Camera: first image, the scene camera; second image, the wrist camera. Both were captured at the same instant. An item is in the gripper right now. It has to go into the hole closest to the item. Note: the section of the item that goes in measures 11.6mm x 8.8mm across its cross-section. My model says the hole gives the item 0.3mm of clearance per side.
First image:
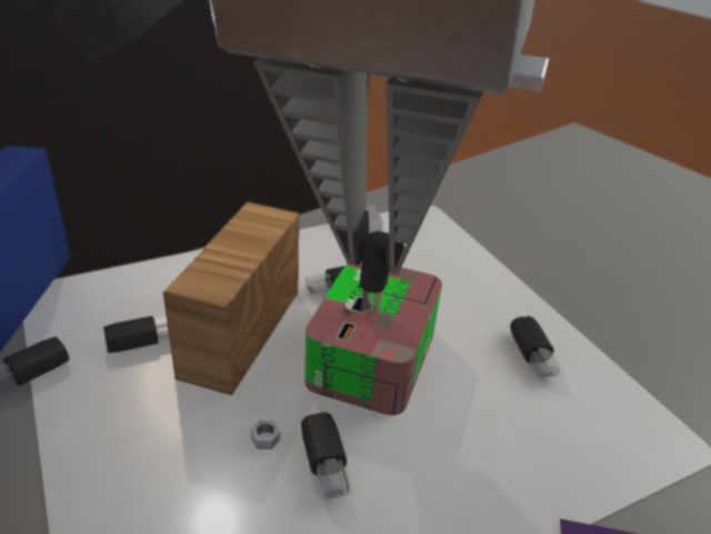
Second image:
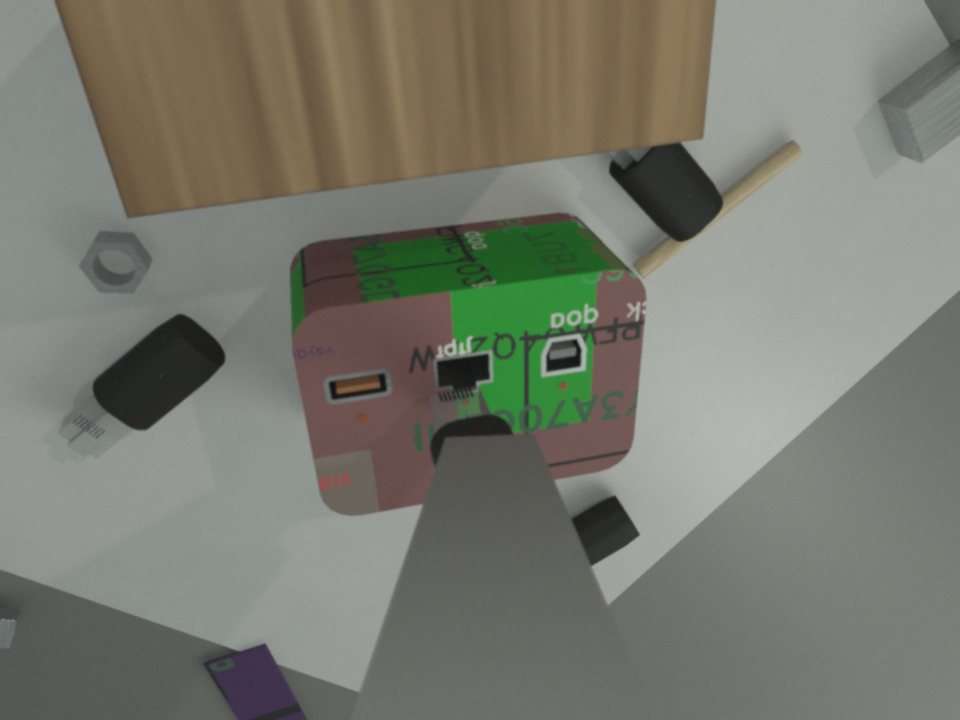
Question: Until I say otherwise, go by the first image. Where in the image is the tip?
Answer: (370, 306)

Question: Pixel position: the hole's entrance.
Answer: (360, 304)

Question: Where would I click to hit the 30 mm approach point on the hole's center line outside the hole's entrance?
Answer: (364, 259)

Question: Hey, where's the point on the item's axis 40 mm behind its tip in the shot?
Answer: (379, 243)

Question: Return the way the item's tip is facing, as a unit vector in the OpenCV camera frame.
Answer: [-0.10, 0.83, 0.56]

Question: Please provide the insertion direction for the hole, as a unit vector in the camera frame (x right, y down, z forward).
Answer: [-0.06, 0.82, 0.57]

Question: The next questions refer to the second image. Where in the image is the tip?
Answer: (454, 401)

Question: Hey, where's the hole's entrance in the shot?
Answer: (463, 370)

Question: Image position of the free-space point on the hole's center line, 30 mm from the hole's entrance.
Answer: (495, 449)

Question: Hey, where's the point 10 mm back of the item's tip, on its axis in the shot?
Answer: (464, 427)

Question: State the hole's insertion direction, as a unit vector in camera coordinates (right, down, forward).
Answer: [-0.23, -0.50, 0.84]

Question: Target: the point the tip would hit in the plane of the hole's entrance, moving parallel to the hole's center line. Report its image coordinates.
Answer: (451, 394)

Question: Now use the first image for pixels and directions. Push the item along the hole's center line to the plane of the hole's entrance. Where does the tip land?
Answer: (369, 310)

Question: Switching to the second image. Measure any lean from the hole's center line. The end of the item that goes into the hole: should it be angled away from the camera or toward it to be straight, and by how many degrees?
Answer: Away from the camera, 2.2°

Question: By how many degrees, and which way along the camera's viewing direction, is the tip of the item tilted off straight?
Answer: 2.2° toward the camera

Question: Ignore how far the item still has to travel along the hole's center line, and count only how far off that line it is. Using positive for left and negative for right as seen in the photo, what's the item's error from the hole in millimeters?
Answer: +4.5 mm

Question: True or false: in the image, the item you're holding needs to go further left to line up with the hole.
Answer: False

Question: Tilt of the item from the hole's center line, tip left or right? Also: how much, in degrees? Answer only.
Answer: left, 1.3°

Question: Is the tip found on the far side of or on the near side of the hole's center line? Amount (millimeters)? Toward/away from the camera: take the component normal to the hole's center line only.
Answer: far side, 5.1 mm

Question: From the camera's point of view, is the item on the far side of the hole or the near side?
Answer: The far side

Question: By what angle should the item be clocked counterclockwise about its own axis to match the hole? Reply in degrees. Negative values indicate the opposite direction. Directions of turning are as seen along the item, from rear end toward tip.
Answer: 0.0

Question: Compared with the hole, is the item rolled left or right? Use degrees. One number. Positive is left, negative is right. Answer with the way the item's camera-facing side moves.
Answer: 0.0

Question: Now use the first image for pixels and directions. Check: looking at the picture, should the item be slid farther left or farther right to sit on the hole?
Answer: Farther left

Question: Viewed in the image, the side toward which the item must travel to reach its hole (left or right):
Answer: Left
